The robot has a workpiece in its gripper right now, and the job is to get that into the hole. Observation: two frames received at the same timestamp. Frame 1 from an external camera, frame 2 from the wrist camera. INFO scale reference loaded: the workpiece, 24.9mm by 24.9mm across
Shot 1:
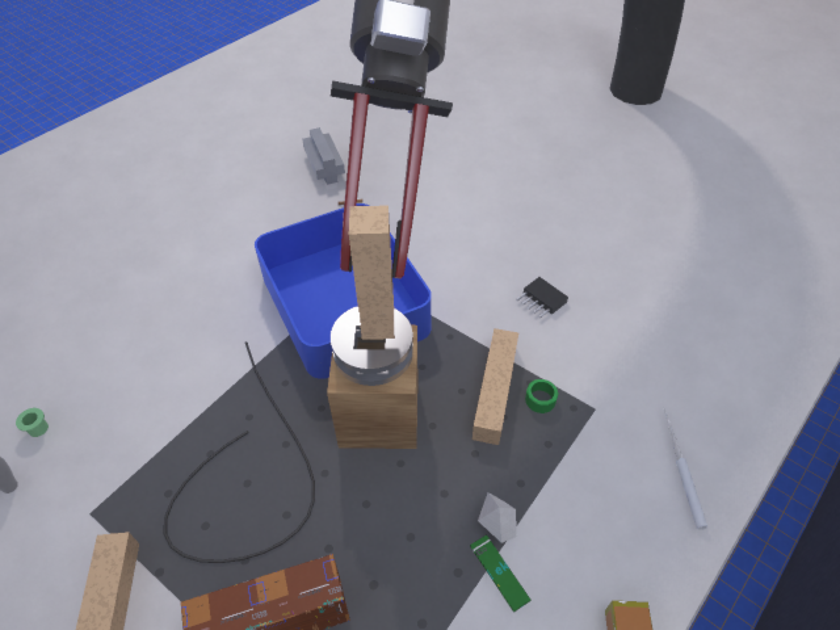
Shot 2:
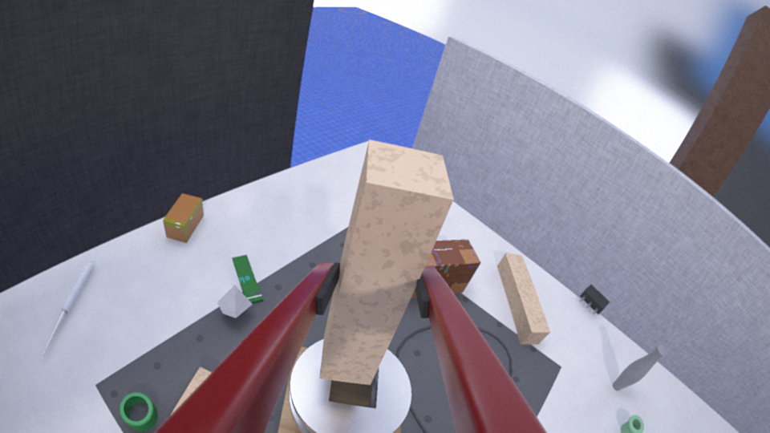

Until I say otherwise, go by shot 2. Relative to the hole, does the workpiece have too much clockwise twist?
No.
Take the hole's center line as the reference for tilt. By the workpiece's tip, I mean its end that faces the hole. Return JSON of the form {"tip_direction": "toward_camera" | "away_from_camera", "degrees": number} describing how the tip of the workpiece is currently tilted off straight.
{"tip_direction": "toward_camera", "degrees": 2}
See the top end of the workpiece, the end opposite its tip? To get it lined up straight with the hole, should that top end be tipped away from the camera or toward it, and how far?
Toward the camera, 2 degrees.
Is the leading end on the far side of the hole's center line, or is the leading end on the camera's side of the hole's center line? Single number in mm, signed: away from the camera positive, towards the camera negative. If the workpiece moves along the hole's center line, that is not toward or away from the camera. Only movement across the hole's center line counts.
+1.9
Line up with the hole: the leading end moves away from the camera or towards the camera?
towards
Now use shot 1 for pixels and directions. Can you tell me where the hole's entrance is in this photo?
[370, 337]
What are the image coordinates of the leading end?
[378, 325]
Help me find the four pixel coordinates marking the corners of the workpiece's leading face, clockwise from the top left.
[362, 313], [394, 312], [394, 338], [362, 339]
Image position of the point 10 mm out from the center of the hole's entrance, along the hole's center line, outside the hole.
[369, 329]
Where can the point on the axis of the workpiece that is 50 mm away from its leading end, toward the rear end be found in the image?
[374, 284]
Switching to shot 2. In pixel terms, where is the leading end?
[346, 360]
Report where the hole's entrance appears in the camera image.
[354, 384]
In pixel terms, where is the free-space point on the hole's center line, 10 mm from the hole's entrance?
[358, 376]
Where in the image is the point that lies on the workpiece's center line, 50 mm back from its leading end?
[365, 300]
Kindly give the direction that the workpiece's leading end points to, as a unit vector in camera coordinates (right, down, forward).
[-0.23, 0.76, 0.61]
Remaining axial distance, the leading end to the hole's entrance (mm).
18.9 mm
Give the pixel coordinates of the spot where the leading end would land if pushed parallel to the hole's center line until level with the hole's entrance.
[340, 375]
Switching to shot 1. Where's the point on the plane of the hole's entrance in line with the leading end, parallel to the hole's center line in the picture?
[379, 340]
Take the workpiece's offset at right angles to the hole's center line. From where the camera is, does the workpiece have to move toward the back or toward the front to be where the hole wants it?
back
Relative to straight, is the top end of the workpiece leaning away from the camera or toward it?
It leans 2 degrees toward the camera.
